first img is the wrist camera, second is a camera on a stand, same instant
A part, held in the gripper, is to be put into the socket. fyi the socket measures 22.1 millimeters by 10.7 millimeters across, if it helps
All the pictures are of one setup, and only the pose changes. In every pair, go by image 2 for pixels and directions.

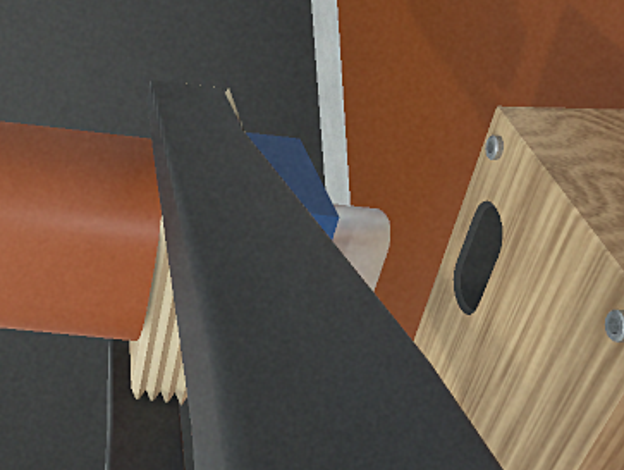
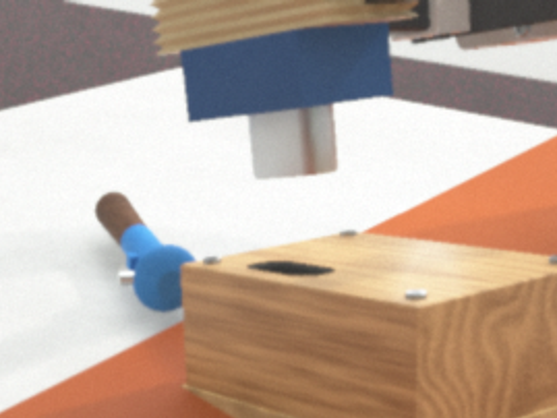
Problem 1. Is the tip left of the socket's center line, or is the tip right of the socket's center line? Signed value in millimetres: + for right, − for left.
2
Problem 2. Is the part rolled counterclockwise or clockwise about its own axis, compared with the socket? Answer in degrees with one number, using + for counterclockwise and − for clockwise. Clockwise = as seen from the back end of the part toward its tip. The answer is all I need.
7
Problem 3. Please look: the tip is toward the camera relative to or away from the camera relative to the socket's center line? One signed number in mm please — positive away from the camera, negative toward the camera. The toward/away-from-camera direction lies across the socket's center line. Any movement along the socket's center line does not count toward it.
1
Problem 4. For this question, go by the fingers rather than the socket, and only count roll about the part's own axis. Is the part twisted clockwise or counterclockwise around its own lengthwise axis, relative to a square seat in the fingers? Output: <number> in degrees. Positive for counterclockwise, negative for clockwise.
0
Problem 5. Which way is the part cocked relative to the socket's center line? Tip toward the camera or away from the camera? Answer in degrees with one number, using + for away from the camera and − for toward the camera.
-4
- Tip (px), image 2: [295, 175]

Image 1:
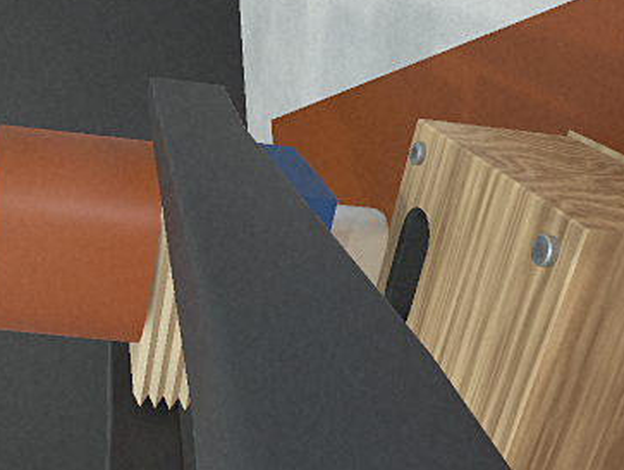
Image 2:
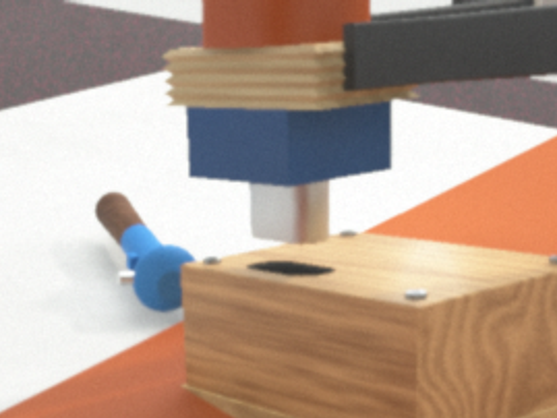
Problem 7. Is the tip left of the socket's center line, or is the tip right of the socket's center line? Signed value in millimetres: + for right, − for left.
0
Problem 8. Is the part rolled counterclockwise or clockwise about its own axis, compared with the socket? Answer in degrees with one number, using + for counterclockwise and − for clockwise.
0
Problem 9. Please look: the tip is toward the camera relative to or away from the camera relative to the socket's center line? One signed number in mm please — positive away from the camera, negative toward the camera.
0
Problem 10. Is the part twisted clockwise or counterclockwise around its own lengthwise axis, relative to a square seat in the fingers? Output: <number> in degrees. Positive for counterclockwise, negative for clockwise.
8
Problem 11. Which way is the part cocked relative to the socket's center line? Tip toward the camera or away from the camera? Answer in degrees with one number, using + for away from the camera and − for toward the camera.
0
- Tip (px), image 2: [289, 238]

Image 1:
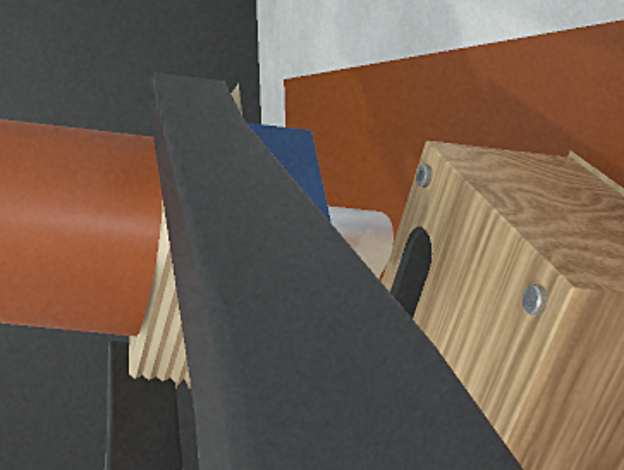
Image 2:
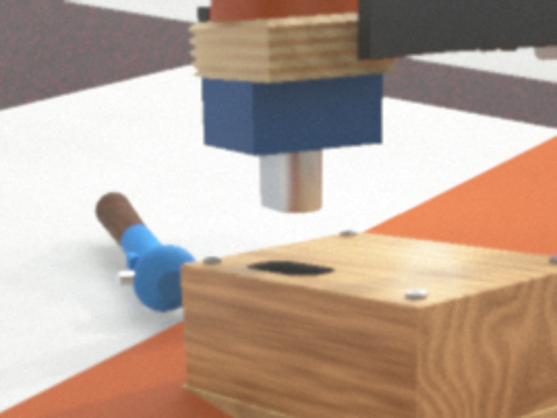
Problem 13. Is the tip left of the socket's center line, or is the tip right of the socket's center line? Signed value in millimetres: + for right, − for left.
0
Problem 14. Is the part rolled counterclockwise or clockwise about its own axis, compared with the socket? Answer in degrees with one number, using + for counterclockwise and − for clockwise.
-20
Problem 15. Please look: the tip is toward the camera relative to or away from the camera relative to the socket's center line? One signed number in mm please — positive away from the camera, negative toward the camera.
11
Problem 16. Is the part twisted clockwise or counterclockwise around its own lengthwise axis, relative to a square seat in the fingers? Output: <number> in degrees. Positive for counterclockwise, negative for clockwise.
-17
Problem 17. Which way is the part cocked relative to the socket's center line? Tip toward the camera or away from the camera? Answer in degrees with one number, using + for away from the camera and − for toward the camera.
0
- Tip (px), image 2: [290, 208]
